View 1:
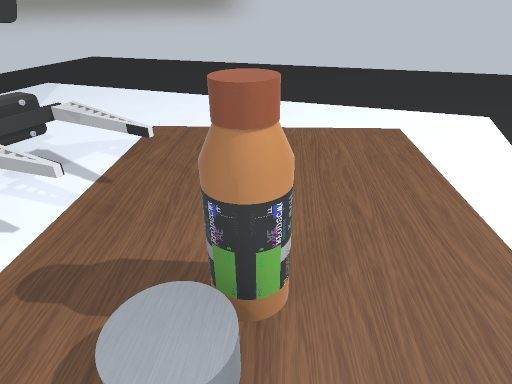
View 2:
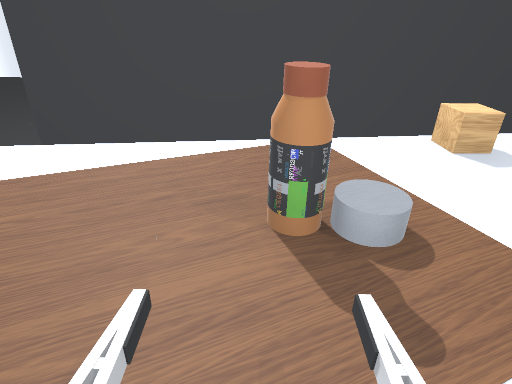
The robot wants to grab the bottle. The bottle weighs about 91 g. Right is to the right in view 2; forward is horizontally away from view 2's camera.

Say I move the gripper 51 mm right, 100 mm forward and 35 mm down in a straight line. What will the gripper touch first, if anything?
The table
